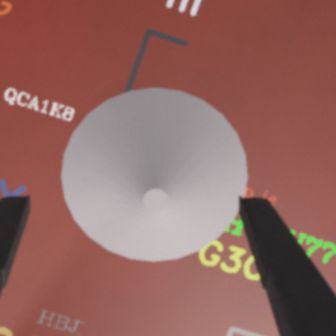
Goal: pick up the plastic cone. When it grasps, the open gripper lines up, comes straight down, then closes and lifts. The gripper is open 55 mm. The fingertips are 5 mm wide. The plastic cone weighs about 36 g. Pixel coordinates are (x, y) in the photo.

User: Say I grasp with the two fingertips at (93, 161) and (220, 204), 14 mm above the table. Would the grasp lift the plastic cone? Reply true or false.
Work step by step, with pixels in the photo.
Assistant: Way in: clear.
The fingers overlap it by 8 mm from their tips.
They meet a corner or a slope.
That's too steep for friction to hold.
Answer: false
